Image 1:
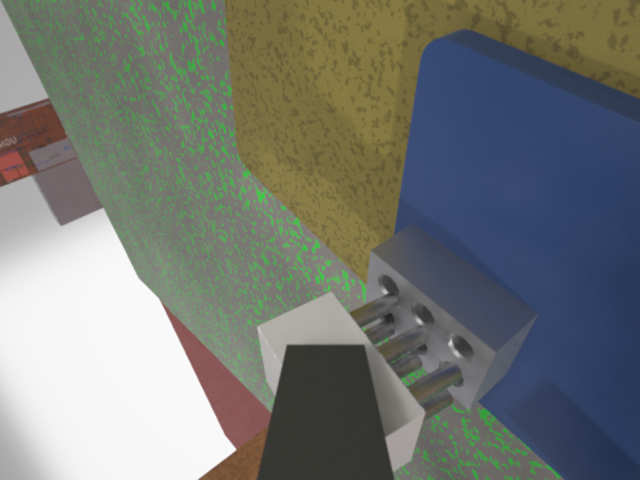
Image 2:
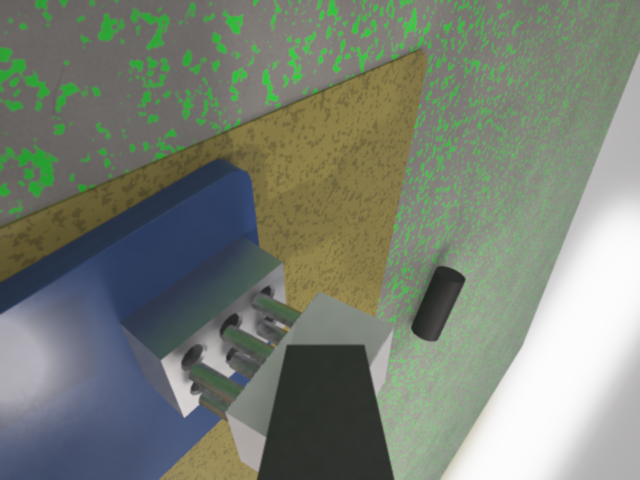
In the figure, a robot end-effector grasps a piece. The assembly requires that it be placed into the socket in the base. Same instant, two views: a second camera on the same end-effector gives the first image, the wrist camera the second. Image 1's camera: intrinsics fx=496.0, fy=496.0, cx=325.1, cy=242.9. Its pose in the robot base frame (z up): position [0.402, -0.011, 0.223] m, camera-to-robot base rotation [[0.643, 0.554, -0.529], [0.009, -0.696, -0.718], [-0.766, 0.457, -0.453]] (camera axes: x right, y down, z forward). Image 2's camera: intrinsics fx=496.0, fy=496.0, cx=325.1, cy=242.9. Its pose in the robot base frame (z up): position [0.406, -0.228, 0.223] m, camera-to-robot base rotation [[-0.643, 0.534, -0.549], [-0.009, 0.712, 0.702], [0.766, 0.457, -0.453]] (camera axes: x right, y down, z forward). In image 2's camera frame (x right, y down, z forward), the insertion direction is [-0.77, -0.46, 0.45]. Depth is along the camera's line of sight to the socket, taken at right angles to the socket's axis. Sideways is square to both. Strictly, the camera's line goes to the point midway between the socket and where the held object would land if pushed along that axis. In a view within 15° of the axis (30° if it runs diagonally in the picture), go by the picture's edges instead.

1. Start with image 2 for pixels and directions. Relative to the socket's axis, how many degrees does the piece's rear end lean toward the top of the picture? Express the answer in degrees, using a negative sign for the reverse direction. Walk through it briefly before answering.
Leading end at (231, 347)
10 mm back along its center line: (263, 364)
If it were straight, that would be at (259, 369)
The difference has a component of 6.3 px toward the top of the picture
At about 4.18 px/mm, that's 6.3 / 4.18 = 1.5 mm
Its rear end leans asin(1.5 / 10) = 9° that way, so its leading end points toward the bottom of the picture
Final answer: 9

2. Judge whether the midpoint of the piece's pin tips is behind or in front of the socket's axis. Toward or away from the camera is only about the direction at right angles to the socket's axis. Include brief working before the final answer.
Image 2: leading end at (231, 347), socket at (234, 339)
Image 1: leading end at (419, 346), socket at (419, 329)
Let g be the gap along the axis, d the offset away from image 2's camera, and s the offset downward in image 2
s ≈ 1.9 mm
In image 2 it looks 0.7 mm out along the axis: 0.87 g + 0.49 d = 0.7
In image 1 it looks 2.6 mm out along the axis: 0.87 g - 0.38 d - 0.33 s = 2.6
Solving: g = 2.4 mm, d = -2.9 mm
Final answer: In front

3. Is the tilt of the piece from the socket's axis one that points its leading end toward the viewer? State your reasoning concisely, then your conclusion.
If it were straight, the piece would be seen about 61° from end-on
It's seen about 64° from end-on
Its rear end leans 64 - 61 = 3° away from the viewer, so its leading end points toward the viewer
Final answer: Yes
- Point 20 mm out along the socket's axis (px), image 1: (362, 374)
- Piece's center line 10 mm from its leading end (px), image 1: (388, 364)
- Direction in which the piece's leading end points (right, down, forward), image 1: [0.86, -0.37, 0.36]
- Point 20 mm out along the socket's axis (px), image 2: (289, 383)
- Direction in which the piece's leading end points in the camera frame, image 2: [-0.86, -0.36, 0.36]
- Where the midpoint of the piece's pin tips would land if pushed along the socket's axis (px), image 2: (224, 341)
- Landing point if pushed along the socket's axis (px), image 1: (426, 341)
